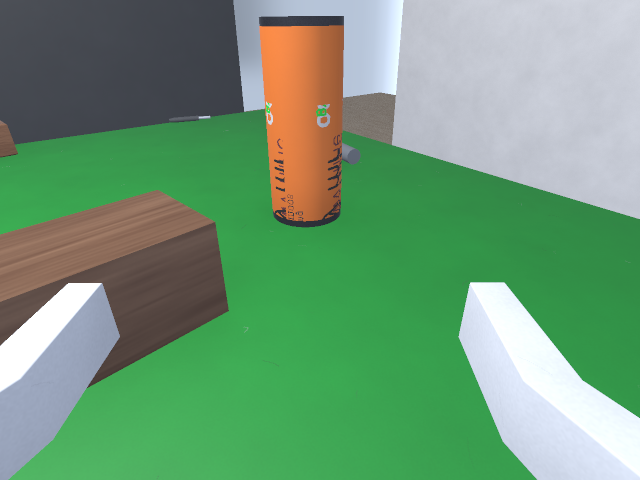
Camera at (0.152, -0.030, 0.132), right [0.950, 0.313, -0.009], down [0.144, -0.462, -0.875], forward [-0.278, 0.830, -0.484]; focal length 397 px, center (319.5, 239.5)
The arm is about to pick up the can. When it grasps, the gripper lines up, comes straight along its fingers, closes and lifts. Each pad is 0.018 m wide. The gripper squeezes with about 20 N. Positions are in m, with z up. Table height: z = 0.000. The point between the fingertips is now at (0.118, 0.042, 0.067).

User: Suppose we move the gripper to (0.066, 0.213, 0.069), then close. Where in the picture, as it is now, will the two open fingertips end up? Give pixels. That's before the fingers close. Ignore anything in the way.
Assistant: (243, 132) and (382, 131)

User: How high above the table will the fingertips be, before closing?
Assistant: 0.069 m

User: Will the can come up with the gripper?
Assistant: No.

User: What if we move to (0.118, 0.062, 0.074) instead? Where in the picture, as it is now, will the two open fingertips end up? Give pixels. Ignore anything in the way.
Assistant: (155, 250) and (468, 250)

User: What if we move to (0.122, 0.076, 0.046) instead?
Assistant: (207, 303) and (466, 303)
